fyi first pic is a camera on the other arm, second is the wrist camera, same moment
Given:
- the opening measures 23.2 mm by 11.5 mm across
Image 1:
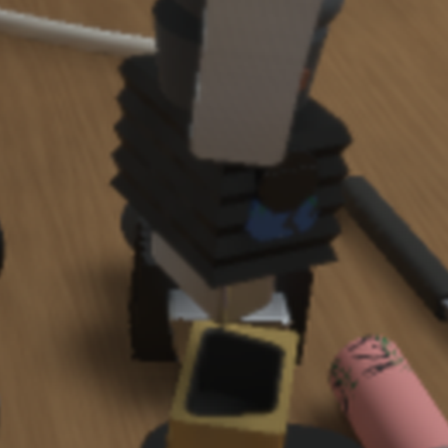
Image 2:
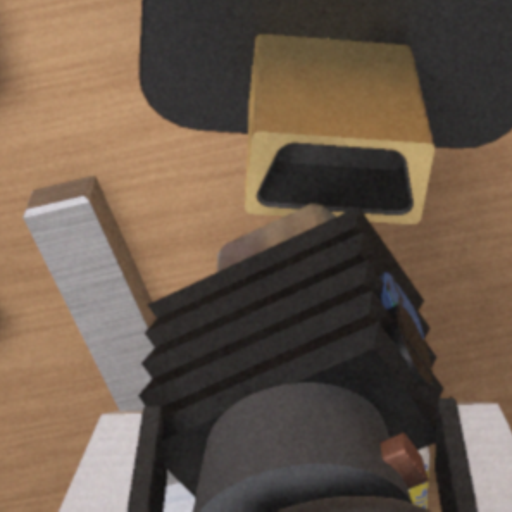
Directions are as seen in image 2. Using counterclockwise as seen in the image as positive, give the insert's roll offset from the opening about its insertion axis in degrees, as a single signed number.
35
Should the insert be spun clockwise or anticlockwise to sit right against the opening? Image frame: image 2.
clockwise
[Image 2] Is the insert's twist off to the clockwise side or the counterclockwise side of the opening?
counterclockwise
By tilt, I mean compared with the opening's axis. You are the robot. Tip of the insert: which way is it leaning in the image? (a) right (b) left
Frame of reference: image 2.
b
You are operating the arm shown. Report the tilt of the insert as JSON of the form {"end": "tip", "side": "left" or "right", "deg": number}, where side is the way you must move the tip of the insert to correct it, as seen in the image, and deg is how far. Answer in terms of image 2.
{"end": "tip", "side": "right", "deg": 2}
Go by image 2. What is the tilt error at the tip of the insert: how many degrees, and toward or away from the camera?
2° toward the camera
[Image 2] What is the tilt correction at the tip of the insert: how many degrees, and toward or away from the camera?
2° away from the camera
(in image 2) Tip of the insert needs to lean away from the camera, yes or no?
Yes
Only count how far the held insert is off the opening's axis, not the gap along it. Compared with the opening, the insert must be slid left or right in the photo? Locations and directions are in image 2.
Right
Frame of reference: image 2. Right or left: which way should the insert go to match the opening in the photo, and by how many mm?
Right, 8.6 mm
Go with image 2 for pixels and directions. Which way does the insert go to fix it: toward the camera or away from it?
Toward the camera, 3.9 mm.
